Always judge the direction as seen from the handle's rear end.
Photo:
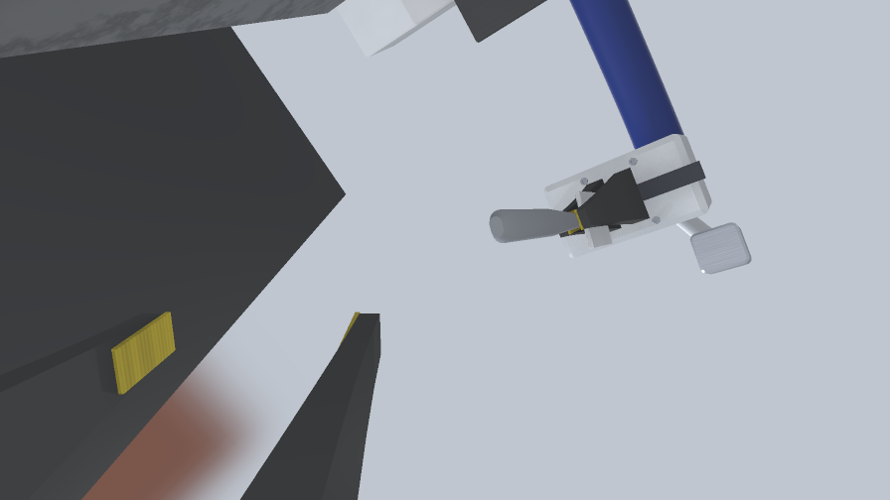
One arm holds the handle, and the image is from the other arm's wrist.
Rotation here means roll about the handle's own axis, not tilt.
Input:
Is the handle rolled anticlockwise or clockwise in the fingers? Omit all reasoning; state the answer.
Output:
anticlockwise
